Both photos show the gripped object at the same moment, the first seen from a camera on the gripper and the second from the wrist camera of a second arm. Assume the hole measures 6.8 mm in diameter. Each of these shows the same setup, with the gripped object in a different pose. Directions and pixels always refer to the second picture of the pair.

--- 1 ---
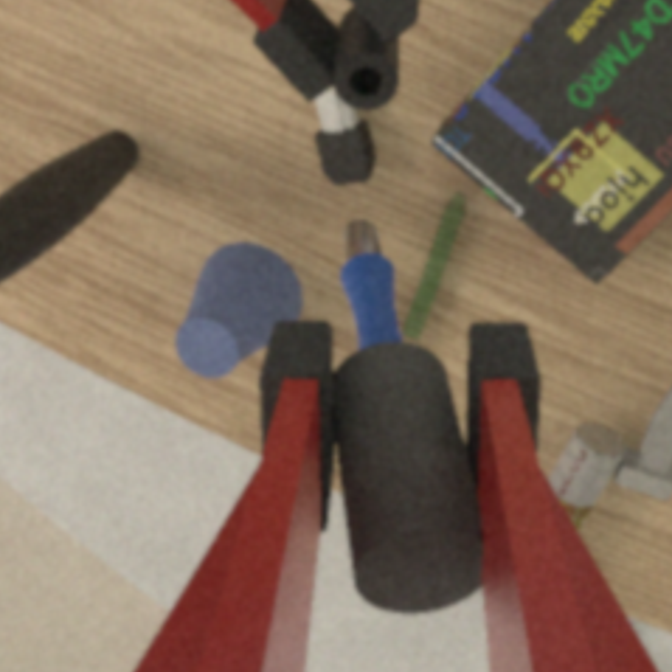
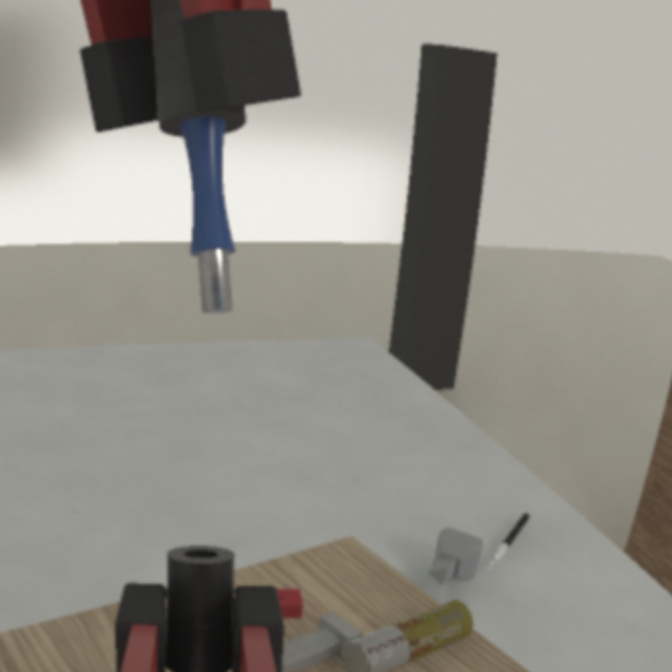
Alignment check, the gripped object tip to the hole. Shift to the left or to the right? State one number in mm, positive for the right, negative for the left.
-2
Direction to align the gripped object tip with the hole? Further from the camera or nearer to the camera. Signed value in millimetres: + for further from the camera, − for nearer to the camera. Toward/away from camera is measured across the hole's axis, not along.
-3
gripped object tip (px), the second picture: (217, 312)
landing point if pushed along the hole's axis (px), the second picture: (212, 550)
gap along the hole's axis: 47 mm

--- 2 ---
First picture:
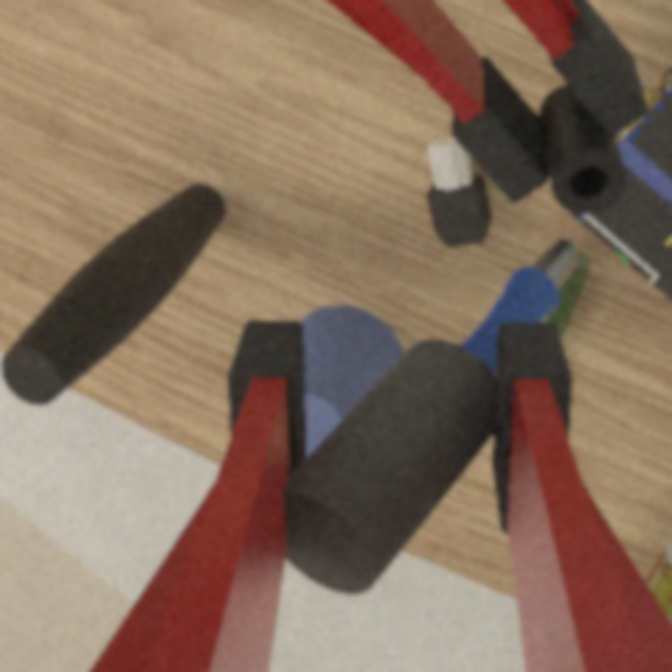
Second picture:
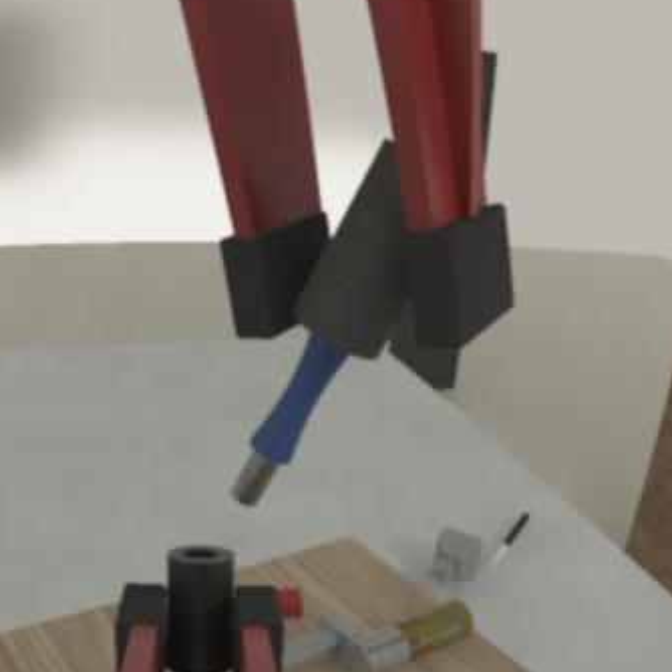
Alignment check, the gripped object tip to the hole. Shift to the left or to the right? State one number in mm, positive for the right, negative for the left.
-8
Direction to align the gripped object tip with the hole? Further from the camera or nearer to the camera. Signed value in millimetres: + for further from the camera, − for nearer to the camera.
-2
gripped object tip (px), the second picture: (243, 497)
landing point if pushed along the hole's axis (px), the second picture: (242, 552)
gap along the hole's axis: 11 mm
